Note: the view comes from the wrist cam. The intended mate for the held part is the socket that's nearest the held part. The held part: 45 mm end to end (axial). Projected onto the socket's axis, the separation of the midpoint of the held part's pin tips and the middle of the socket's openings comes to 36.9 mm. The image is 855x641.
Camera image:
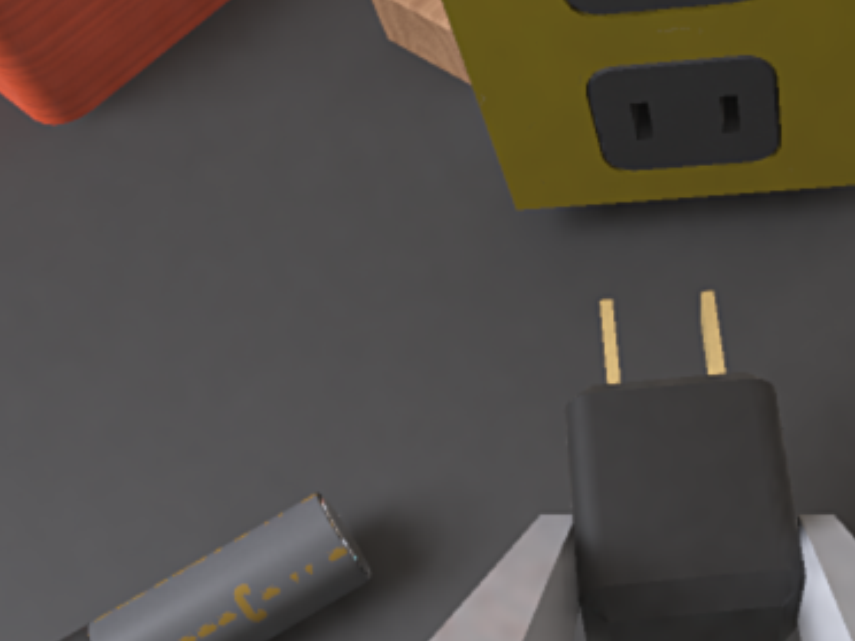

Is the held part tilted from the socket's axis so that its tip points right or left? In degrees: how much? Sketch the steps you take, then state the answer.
Tip at [657, 308]
30 mm back along its center line: [681, 518]
If it were straight, that would be at [654, 521]
The difference has a component of 27.2 px right
At about 8.6 px/mm, that's 27.2 / 8.6 = 3.2 mm
Its rear end leans asin(3.2 / 30) = 6° that way, so its tip points left
So: 6° left
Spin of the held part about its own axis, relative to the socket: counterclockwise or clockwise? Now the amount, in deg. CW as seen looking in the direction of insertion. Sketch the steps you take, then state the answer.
Across its tip, its midline runs from [601, 313] to [712, 304]
Matched to the socket, that would run from [602, 317] to [712, 300]
So it's rolled about 6° clockwise
So: 6° clockwise
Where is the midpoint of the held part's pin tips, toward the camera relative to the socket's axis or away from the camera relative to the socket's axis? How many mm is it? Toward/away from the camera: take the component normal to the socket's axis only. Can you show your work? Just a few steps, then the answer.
Tip at [657, 308], socket at [686, 118]
Gap along the axis ≈ 36.9 mm
Pushed straight in, it lands at [659, 90]
Its miss has a component of 27.3 px toward the camera
Scale that way ≈ 5.16 px/mm
Offset = 27.3 / 5.16 = 5.3 mm
So: 5.3 mm toward
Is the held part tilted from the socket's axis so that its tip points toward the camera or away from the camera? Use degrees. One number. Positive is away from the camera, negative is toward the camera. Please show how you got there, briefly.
Tip at [657, 308]
30 mm back along its center line: [681, 518]
If it were straight, that would be at [654, 521]
The difference has a component of 2.6 px toward the camera
At about 3.72 px/mm, that's 2.6 / 3.72 = 0.7 mm
Its rear end leans asin(0.7 / 30) = 1° that way, so its tip points away from the camera
So: 1
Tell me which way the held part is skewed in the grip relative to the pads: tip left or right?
Left
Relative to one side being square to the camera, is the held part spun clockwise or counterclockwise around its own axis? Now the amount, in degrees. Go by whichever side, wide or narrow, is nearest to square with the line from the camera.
3° clockwise
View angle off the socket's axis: 46°
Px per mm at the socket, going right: 7.0
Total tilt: 6°
